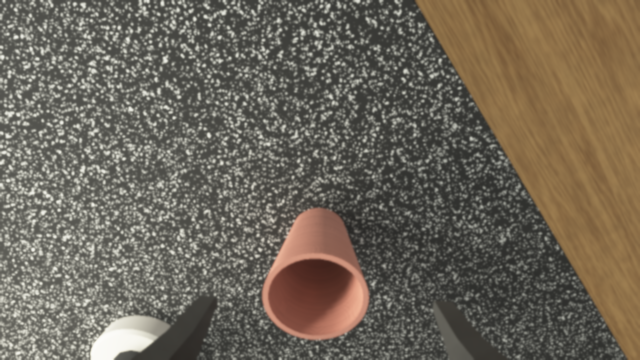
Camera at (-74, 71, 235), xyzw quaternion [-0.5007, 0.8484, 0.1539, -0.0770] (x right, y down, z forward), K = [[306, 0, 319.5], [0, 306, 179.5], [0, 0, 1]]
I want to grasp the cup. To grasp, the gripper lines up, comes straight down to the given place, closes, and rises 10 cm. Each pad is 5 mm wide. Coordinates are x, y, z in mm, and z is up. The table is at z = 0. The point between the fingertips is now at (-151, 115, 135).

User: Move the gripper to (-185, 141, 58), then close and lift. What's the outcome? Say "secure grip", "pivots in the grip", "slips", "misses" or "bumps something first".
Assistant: secure grip

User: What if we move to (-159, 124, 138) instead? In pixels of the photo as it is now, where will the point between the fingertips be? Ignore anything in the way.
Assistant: (314, 330)

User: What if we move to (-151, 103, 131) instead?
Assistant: (349, 284)

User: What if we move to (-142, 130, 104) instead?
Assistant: (289, 255)

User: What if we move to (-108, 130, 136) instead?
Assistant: (230, 237)

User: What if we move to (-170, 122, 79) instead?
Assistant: (329, 263)

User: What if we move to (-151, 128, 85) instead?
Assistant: (304, 249)

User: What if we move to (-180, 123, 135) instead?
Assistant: (339, 356)
